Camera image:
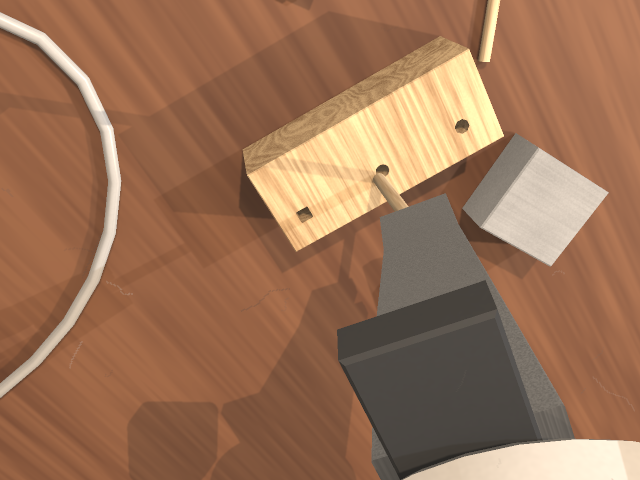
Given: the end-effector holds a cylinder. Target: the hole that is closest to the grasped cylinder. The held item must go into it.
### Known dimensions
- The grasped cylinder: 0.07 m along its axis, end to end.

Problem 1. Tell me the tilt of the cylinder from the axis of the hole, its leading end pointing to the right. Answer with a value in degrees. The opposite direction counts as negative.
1

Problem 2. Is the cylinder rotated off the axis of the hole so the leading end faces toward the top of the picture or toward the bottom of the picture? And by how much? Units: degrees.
3° down

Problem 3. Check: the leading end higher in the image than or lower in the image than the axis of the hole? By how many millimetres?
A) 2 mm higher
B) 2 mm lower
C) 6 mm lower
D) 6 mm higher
B

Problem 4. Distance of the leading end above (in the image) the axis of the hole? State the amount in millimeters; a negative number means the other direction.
-2

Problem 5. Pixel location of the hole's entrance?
(382, 171)

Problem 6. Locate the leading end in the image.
(379, 179)

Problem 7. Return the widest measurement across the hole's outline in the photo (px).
14

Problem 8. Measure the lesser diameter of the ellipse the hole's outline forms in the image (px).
12

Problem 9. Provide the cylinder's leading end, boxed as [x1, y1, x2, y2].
[372, 173, 385, 185]

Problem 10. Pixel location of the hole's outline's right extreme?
(389, 170)

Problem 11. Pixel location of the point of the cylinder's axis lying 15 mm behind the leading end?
(389, 193)

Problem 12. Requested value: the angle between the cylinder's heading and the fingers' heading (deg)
10

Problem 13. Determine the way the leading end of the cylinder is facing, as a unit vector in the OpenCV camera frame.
[-0.13, -0.38, 0.92]

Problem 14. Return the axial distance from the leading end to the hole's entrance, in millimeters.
1

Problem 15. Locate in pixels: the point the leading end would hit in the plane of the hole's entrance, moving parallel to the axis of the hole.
(378, 177)

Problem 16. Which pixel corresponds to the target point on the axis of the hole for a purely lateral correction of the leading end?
(383, 172)
